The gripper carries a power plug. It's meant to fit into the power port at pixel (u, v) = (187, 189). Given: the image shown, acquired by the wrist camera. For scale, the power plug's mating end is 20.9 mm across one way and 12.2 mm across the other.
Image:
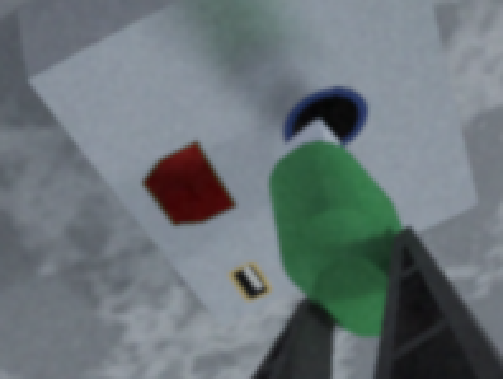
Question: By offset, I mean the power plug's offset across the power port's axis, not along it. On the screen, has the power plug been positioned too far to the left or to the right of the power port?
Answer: It has been positioned too far to the right.
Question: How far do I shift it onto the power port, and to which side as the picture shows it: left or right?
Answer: 26 mm to the left
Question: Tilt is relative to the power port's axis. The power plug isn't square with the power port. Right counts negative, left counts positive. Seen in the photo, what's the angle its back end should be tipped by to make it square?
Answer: -7°
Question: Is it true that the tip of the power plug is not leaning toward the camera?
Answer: Yes
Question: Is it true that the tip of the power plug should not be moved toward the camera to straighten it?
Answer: No
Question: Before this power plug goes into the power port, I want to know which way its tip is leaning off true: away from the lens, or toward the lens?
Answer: Away from the lens
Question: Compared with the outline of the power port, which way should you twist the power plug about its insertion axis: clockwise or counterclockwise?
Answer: Twist it clockwise.
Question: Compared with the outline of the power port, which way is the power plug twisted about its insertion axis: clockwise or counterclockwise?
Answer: It's twisted counterclockwise.
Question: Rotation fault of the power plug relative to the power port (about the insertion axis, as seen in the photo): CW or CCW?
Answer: CCW
